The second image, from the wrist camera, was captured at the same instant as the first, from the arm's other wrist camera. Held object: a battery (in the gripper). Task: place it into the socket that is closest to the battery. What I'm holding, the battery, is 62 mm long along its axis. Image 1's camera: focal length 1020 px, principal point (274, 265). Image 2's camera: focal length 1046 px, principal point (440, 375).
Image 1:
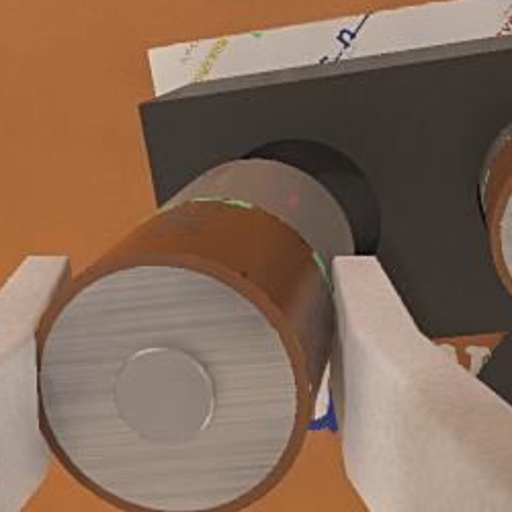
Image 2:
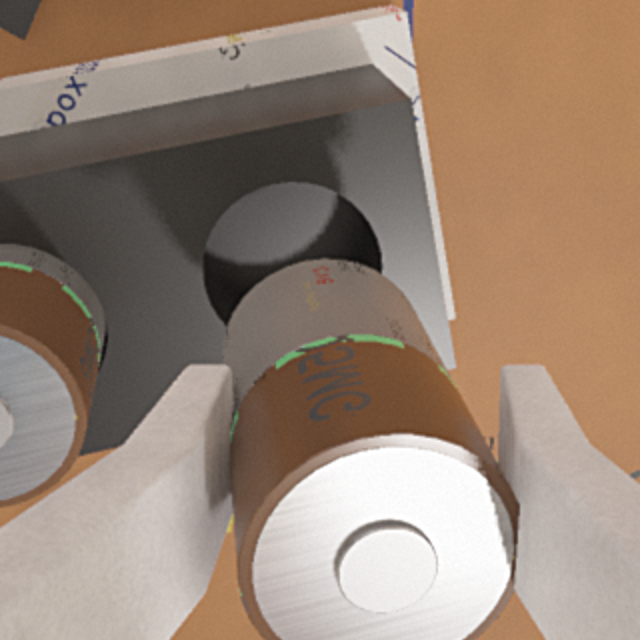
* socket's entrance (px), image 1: (295, 223)
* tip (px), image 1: (257, 254)
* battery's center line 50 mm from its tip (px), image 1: (188, 358)
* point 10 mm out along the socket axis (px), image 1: (288, 235)
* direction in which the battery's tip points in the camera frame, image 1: [0.15, -0.26, 0.95]
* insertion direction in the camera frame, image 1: [0.15, -0.26, 0.95]
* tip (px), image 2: (324, 354)
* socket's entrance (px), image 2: (294, 270)
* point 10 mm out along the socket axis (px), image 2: (298, 287)
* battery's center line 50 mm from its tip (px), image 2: (371, 513)
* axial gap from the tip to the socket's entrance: 35.7 mm
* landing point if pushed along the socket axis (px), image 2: (303, 283)
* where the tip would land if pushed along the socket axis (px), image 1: (287, 210)

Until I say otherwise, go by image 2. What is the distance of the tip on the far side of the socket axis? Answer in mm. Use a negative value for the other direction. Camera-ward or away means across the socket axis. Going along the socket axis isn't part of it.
3.0

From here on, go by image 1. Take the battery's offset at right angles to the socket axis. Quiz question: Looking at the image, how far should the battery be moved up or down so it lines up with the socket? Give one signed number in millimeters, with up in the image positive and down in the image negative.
-2.7 mm

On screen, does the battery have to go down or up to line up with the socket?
Down

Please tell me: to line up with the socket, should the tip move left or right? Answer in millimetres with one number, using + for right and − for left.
1.7

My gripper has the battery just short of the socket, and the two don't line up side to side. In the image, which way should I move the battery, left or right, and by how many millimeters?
Right, 1.7 mm
